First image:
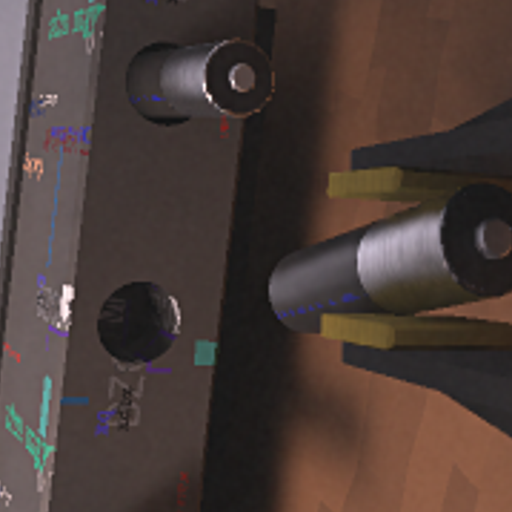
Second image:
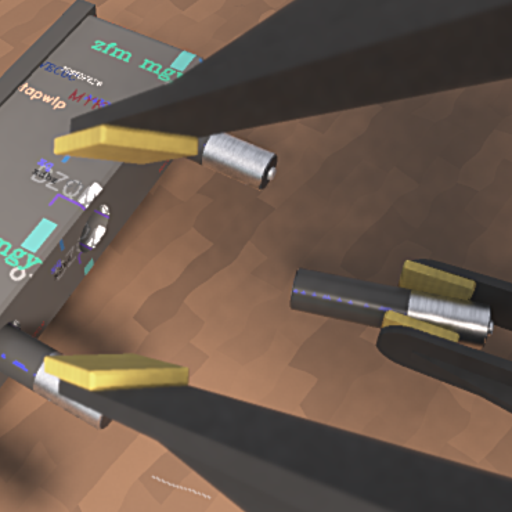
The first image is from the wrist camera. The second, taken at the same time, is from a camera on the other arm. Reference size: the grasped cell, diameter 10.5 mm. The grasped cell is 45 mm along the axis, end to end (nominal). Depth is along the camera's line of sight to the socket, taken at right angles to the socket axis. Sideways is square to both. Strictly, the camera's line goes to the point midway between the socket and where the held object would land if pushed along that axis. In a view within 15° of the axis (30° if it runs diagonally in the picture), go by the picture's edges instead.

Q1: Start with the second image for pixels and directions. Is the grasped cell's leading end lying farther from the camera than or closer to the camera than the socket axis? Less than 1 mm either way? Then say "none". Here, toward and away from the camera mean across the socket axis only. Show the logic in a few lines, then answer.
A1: The second image: tip at [293, 288], socket at [94, 228]
The first image: tip at [308, 291], socket at [139, 322]
Let g be the gap along the axis, d the offset away from the second image's camera, and s the offset downward in the second image
s ≈ -8.2 mm
In the second image it looks 49.9 mm out along the axis: 0.92 g + 0.38 d + 0.01 s = 49.9
In the first image it looks -12.4 mm across the axis (down is positive): -0.79 d + 0.61 s = -12.4
Solving: g = 50.5 mm, d = 9.4 mm
Answer: Farther
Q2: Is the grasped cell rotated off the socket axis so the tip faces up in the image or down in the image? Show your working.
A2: Tip at [293, 288]
30 mm back along its center line: [422, 314]
If it were straight, that would be at [412, 344]
The difference has a component of 31.3 px up in the image
At about 4.31 px/mm, that's 31.3 / 4.31 = 7.3 mm
Its tail end leans asin(7.3 / 30) = 14° that way, so its tip points down in the image
Answer: Down
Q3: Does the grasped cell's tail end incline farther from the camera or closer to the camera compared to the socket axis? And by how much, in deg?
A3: 2° farther
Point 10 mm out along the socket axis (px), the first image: [159, 332]
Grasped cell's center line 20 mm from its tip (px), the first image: [377, 272]
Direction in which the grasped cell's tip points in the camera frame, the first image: [-0.49, 0.16, 0.86]
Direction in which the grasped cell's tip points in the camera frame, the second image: [-0.94, -0.18, 0.28]
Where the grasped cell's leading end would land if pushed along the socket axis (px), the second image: [120, 206]
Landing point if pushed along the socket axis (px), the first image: [171, 251]
